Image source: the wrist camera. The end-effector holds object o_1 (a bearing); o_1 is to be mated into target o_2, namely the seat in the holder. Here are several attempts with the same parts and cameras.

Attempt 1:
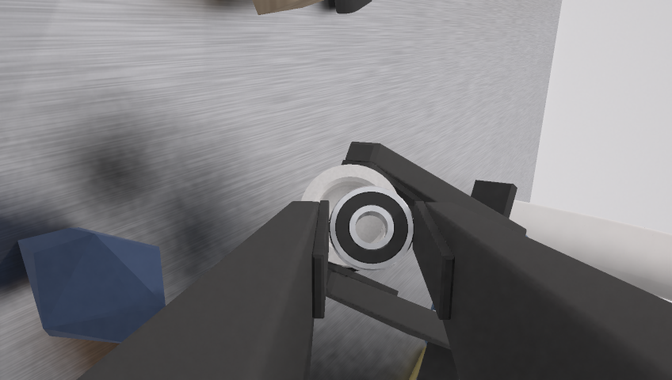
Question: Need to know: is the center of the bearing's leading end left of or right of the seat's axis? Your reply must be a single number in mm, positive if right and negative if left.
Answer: 4.3

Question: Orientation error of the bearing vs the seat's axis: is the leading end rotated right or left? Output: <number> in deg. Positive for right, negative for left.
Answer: 0

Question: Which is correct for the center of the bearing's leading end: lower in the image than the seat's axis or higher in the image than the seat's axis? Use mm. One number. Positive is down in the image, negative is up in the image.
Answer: 8.2
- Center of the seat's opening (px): [350, 214]
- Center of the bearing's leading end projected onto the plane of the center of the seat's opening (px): [365, 241]

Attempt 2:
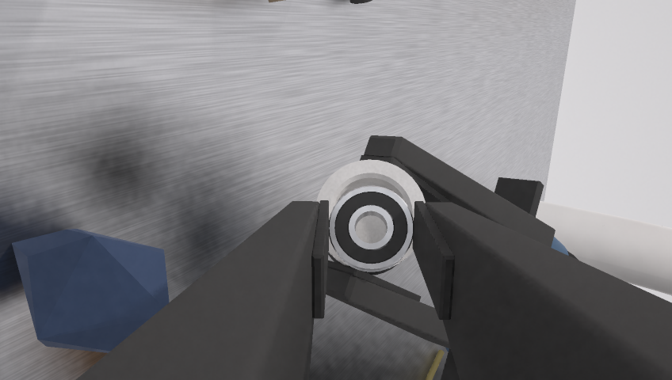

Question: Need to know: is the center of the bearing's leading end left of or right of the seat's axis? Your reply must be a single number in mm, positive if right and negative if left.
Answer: -0.5

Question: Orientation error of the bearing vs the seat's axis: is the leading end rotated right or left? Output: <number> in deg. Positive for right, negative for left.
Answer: 2

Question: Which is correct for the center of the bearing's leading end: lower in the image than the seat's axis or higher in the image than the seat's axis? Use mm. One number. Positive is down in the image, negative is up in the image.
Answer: 6.3
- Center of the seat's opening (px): [370, 213]
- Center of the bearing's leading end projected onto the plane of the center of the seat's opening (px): [369, 236]

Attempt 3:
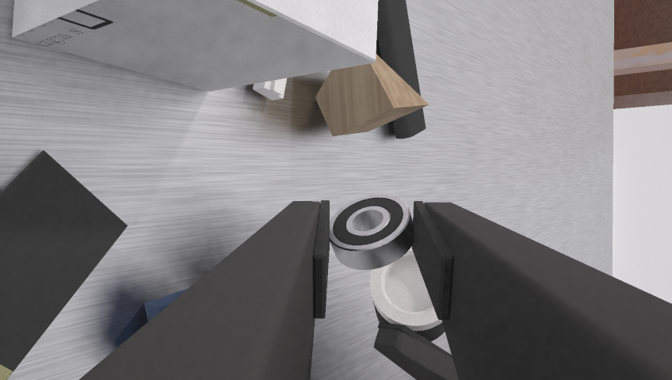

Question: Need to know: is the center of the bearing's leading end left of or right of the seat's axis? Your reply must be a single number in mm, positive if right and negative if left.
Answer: -10.2

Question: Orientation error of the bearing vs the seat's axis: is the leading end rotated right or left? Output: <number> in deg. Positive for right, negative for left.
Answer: 10

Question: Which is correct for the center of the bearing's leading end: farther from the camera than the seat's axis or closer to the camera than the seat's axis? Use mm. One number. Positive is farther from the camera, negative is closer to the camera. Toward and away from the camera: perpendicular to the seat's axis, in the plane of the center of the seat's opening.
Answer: -7.8
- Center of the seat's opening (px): [413, 281]
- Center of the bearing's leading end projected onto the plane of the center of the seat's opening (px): [385, 305]
